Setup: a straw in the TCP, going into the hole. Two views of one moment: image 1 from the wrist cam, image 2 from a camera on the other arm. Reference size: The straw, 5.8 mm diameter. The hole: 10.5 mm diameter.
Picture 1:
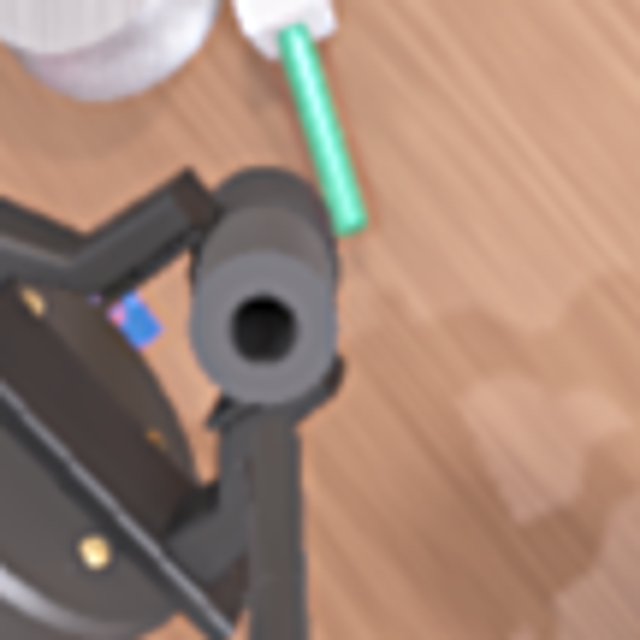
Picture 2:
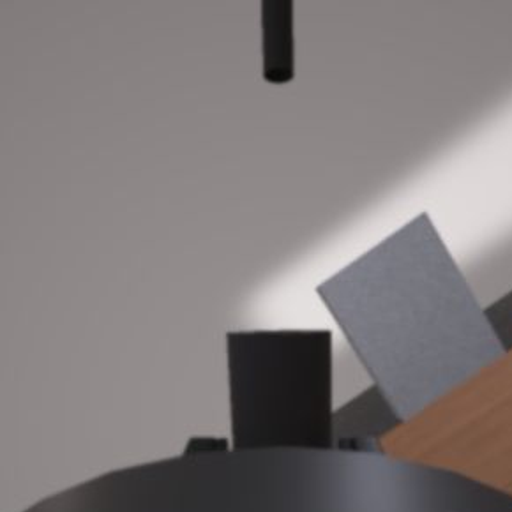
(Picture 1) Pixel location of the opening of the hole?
(263, 330)

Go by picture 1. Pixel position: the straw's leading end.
(276, 441)

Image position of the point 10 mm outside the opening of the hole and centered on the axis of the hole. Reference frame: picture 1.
(263, 350)

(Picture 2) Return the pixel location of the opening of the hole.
(279, 331)

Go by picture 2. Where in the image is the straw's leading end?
(278, 75)

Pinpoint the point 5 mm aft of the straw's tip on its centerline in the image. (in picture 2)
(277, 45)

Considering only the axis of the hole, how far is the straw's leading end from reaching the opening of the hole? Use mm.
47 mm

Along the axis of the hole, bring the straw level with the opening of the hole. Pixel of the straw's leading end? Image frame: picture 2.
(285, 331)

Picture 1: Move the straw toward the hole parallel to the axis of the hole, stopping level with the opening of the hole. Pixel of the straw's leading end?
(275, 330)
